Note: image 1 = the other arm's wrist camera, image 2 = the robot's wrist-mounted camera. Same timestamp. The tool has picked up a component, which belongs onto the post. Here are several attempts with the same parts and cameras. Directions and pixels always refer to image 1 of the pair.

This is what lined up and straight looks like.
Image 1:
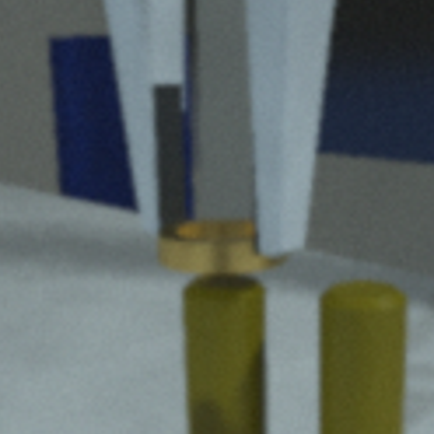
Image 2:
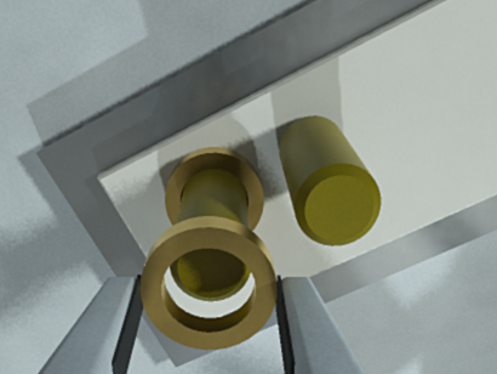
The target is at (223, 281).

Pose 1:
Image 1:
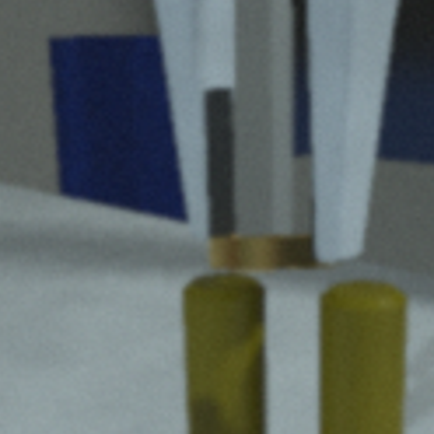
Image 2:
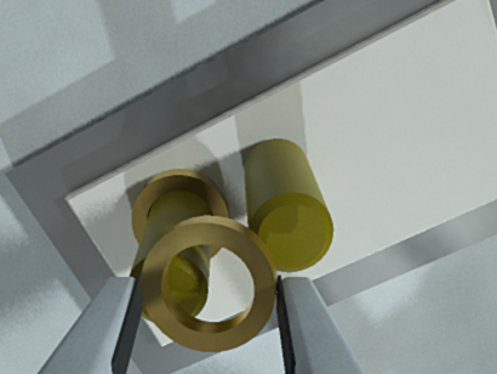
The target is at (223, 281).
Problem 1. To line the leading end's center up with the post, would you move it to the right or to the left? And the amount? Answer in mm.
11 mm left

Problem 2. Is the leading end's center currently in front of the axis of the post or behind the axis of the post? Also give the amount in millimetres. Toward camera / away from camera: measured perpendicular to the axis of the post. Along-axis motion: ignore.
3 mm in front

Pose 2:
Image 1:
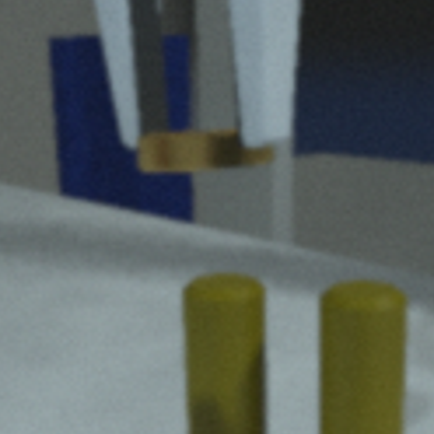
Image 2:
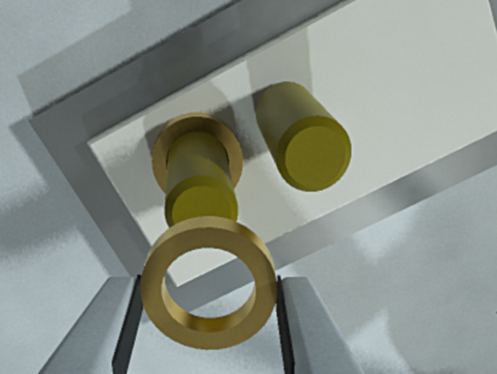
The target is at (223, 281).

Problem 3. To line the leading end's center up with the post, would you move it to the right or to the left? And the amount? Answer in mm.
3 mm right

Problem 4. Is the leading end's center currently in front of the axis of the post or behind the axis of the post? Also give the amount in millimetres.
4 mm in front

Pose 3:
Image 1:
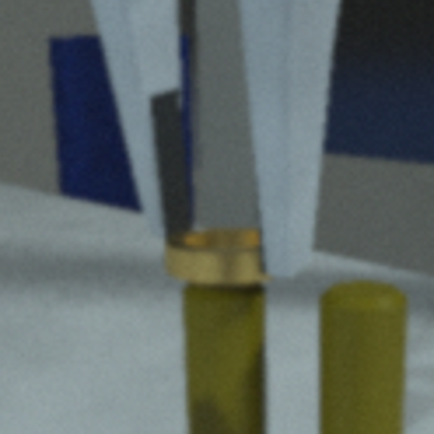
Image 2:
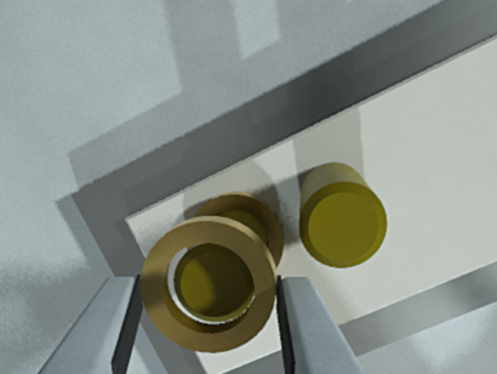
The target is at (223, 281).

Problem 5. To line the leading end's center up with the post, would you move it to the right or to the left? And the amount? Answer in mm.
1 mm left

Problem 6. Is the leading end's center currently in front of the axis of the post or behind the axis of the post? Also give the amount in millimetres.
1 mm behind

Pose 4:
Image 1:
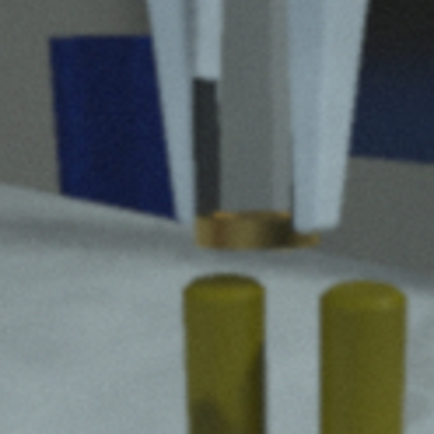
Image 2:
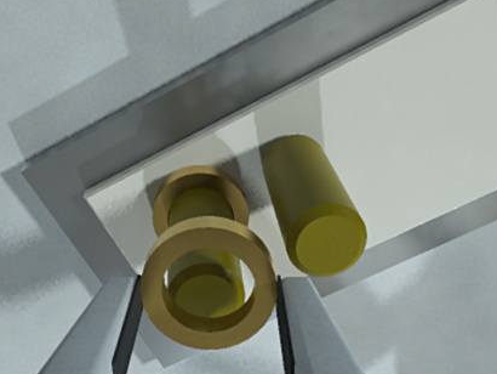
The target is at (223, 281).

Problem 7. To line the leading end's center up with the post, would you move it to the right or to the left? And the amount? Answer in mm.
8 mm left

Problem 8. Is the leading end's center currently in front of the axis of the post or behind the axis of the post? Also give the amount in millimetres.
7 mm behind
